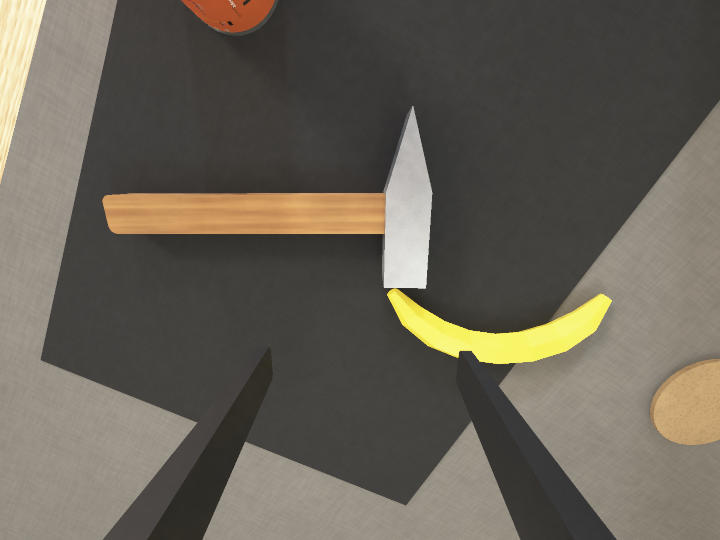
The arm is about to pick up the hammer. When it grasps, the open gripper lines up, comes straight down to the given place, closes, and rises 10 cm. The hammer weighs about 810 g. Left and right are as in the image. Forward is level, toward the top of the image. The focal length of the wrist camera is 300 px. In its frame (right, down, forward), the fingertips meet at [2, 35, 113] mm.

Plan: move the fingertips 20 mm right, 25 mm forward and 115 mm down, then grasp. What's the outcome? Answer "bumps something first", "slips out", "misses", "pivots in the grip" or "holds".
holds

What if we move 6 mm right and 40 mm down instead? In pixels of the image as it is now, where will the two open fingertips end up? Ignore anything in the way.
[308, 315] and [447, 317]

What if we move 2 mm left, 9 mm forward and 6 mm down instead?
[270, 333] and [450, 336]
